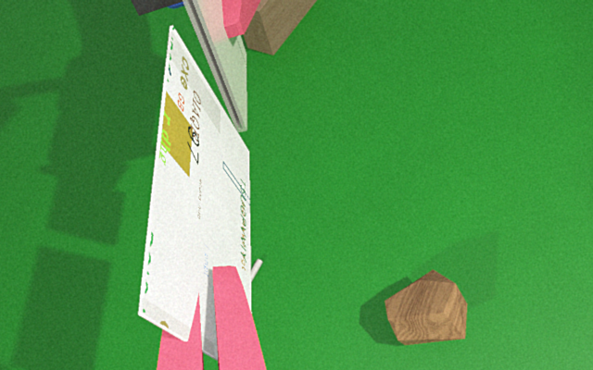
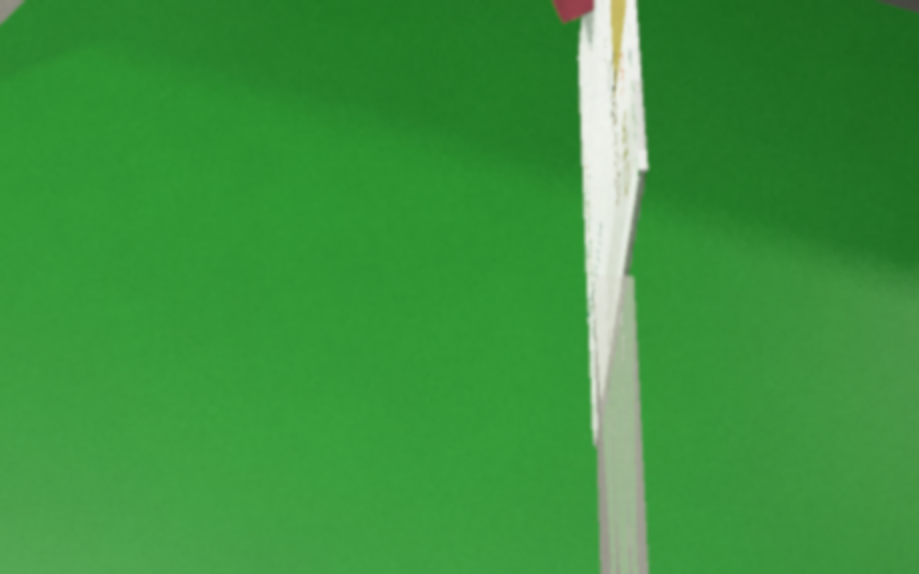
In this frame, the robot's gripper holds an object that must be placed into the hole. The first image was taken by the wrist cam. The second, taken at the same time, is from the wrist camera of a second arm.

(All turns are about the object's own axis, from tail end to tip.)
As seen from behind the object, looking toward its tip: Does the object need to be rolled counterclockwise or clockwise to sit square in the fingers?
clockwise
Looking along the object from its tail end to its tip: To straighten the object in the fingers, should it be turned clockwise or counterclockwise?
clockwise
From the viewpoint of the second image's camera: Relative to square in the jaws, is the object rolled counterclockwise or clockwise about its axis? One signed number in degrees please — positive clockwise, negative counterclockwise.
26
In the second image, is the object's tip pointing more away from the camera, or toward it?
toward
